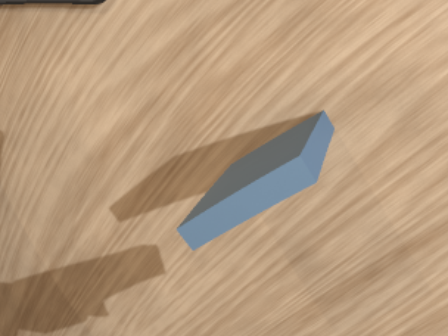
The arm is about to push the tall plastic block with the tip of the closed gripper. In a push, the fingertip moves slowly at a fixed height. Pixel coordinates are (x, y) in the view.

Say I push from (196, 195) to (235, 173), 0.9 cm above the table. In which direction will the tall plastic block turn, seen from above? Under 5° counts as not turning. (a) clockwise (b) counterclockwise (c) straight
c
